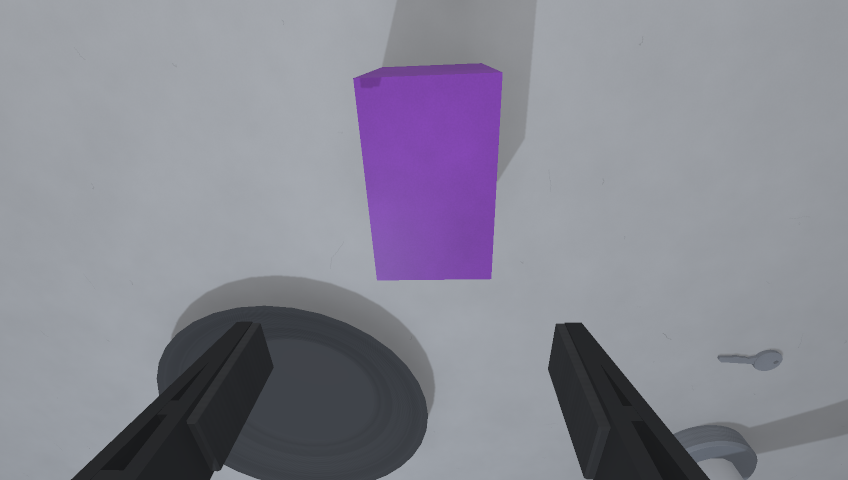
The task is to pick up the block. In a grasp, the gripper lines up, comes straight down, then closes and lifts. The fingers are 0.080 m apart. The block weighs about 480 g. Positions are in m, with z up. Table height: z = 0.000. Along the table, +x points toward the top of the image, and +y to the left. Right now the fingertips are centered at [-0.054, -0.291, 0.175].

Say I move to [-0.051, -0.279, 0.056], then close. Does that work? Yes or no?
No
